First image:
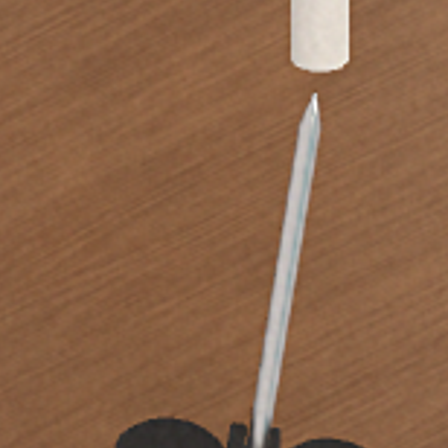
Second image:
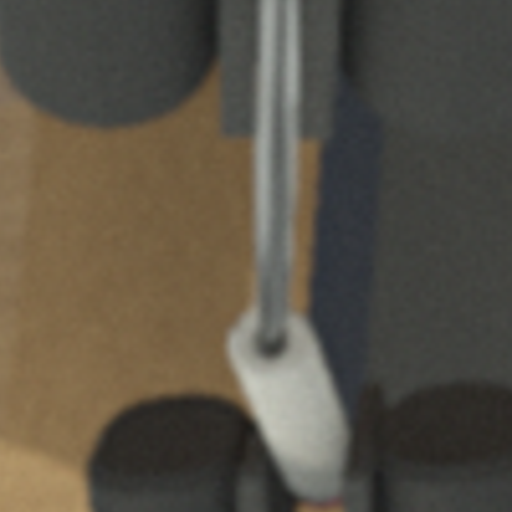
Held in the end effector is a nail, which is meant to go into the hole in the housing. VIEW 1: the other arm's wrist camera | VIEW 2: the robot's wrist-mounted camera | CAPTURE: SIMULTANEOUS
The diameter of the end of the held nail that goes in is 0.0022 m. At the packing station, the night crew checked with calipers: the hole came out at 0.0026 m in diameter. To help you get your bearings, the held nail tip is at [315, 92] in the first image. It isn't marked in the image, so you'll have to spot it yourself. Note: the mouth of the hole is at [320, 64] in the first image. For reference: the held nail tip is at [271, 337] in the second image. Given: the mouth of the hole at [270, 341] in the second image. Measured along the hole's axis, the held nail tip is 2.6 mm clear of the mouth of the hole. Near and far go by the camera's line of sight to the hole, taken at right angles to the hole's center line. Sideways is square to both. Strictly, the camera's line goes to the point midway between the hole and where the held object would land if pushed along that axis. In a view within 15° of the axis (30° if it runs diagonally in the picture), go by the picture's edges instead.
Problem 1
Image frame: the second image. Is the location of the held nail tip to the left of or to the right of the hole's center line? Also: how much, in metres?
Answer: 0.0001 m right
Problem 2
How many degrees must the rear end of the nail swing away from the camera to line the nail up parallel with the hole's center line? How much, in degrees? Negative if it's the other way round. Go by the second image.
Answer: -1
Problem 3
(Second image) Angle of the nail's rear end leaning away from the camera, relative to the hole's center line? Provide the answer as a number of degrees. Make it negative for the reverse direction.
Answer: +1
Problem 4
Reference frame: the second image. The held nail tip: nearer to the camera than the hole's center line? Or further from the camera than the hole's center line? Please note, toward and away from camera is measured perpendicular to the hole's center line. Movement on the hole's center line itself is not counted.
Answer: Nearer
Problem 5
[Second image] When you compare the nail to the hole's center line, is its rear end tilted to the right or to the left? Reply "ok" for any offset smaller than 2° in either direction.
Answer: Right
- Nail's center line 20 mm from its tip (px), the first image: [284, 281]
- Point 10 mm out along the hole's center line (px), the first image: [320, 165]
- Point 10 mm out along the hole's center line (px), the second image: [246, 284]
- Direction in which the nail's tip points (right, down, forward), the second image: [0.01, 0.38, 0.92]
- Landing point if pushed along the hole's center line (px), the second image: [276, 351]
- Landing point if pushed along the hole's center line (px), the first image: [315, 66]
